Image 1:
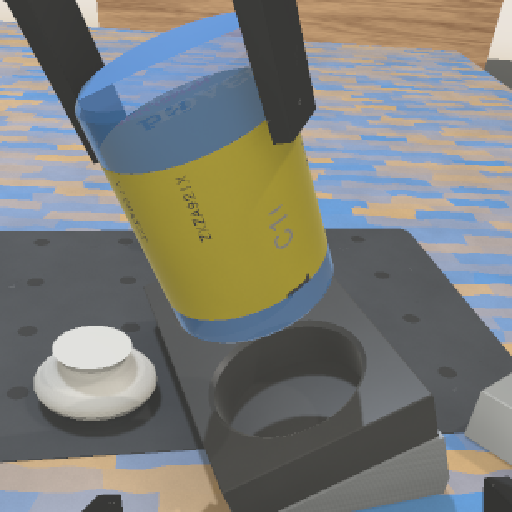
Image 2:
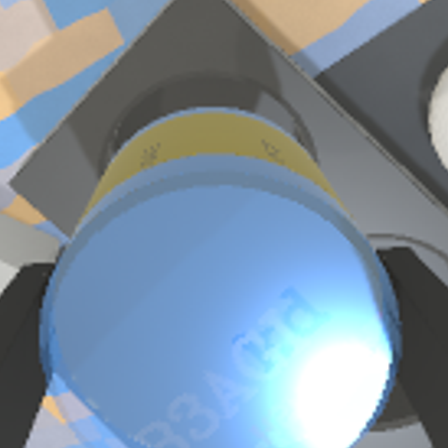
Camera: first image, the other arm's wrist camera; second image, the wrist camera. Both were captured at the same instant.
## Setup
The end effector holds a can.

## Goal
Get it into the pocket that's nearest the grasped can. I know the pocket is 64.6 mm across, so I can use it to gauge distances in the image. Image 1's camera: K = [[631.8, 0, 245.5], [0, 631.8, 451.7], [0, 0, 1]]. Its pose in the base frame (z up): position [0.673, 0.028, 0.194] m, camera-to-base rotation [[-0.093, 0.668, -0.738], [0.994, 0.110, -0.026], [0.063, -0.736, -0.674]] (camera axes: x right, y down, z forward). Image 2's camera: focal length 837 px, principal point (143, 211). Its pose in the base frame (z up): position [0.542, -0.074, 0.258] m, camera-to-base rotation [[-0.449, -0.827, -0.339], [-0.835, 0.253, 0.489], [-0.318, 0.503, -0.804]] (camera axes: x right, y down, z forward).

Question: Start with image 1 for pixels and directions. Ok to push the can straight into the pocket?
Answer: Yes. It's lined up and straight, so guide it straight in.
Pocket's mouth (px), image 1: (284, 374)
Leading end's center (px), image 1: (254, 291)
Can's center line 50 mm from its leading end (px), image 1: (207, 163)
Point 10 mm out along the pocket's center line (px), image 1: (278, 357)
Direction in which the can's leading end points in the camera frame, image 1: [0.31, 0.62, 0.72]
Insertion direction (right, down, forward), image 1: [0.31, 0.62, 0.72]
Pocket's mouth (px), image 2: (207, 181)
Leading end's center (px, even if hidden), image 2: (210, 221)
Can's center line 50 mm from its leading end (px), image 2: (214, 287)
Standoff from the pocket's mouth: 43.1 mm
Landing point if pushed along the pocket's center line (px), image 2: (209, 185)
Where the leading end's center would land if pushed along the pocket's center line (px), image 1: (284, 372)
